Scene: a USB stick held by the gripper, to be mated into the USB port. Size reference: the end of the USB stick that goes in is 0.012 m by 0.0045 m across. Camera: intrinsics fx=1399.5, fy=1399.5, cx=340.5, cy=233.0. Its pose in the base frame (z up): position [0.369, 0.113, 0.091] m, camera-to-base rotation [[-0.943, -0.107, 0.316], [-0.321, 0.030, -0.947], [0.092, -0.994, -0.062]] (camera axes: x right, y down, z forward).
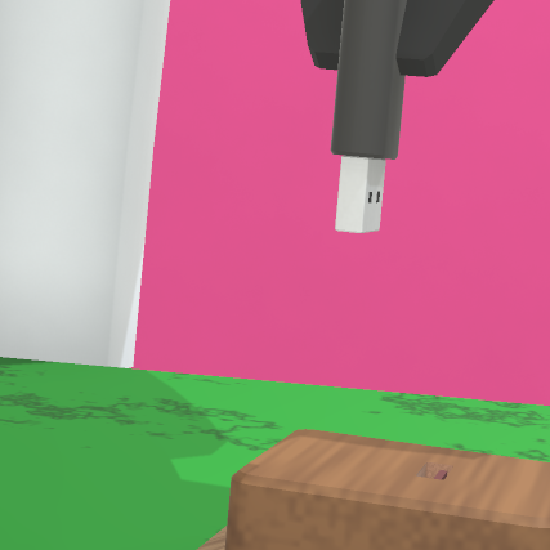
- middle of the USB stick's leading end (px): [357, 230]
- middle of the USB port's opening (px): [435, 470]
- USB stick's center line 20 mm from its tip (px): [369, 107]
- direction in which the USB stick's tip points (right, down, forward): [-0.09, 0.99, 0.06]
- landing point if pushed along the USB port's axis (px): [333, 492]
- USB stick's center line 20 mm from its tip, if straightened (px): [369, 107]
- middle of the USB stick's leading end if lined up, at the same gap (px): [458, 232]

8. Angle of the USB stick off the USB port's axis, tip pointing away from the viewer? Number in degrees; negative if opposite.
0

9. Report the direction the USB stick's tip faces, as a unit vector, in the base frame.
[0.00, 0.00, -1.00]

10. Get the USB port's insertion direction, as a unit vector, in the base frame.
[0.00, 0.00, -1.00]

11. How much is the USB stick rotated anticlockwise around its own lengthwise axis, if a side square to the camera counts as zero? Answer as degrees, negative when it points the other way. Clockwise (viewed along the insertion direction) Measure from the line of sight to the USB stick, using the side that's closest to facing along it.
-14

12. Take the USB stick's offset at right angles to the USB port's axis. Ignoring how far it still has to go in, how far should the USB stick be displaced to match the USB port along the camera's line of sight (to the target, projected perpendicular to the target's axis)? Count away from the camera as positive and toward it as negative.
+23 mm

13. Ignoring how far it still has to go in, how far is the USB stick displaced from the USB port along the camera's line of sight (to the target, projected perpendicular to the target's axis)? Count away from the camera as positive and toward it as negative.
-23 mm

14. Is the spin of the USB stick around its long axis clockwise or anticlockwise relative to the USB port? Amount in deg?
2° clockwise

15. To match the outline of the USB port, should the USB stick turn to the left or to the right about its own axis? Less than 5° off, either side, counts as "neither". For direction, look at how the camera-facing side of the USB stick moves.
neither

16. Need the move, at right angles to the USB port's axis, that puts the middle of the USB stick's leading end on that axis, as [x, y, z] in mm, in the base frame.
[-10.1, -27.1, 0.0]
